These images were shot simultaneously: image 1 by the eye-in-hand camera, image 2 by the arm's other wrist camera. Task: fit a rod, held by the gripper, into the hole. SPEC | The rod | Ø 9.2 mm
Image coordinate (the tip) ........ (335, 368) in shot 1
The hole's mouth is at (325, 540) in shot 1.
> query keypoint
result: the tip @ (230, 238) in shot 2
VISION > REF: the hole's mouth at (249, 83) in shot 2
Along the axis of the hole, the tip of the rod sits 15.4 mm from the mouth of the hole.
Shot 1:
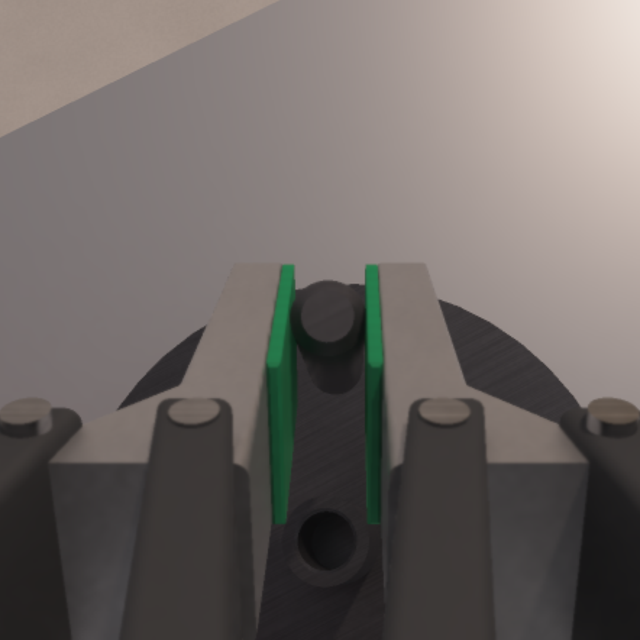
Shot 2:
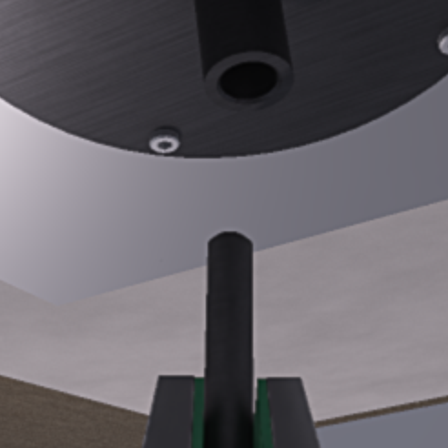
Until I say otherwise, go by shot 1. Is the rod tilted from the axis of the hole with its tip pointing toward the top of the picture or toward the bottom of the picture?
Up
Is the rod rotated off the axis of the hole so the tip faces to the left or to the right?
Left
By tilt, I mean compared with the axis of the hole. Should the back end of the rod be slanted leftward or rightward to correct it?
It should be slanted leftward.
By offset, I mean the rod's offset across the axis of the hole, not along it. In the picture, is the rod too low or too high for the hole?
It's too high in the picture.
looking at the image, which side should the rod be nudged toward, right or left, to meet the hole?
left
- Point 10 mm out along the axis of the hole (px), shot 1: (316, 539)
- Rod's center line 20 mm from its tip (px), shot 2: (229, 330)
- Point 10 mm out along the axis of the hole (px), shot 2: (256, 133)
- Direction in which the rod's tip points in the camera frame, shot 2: [-0.02, -0.92, 0.39]
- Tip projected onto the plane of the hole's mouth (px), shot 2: (222, 172)
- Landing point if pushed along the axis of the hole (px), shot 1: (347, 383)
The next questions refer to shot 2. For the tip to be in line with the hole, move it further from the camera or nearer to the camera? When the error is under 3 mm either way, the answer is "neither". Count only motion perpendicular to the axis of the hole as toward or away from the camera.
Nearer
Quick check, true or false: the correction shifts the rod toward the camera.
True
